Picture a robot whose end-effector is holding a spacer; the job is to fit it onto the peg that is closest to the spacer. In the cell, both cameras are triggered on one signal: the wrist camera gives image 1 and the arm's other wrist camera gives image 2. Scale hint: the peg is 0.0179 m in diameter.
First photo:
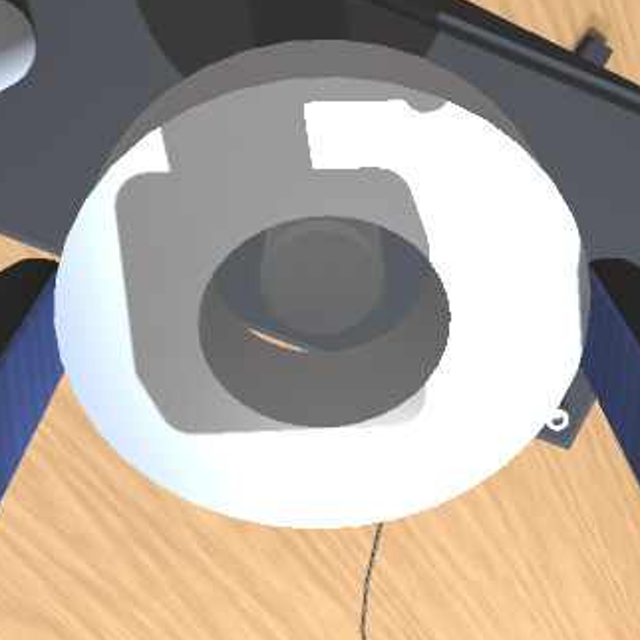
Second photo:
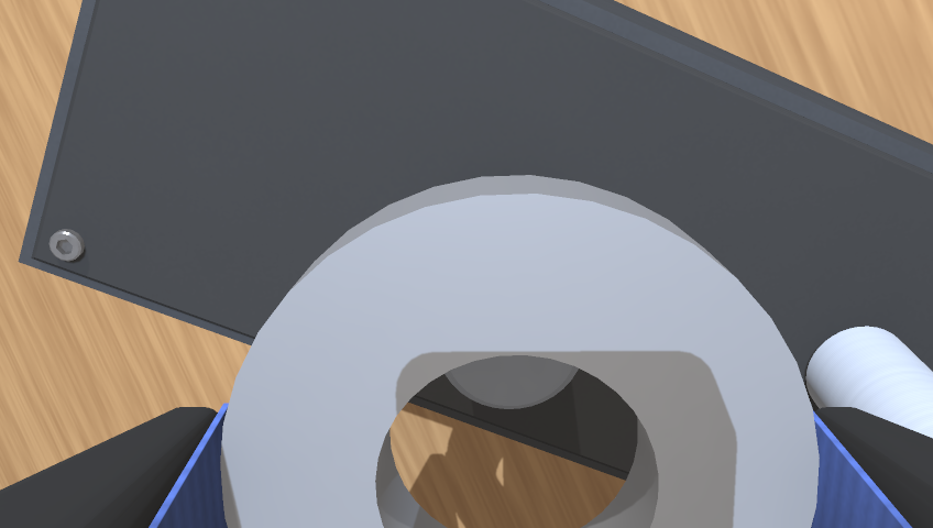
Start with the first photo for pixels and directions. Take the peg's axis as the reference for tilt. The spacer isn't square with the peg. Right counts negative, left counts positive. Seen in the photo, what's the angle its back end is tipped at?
-1.7°
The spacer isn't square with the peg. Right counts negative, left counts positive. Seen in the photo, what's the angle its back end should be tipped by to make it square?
1.7°
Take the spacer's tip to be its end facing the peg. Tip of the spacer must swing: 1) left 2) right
2
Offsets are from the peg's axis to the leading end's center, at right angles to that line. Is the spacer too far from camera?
No
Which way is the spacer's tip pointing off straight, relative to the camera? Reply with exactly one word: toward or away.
toward
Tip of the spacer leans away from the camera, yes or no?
No
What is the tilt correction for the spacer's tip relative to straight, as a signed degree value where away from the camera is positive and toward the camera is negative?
+7.8°
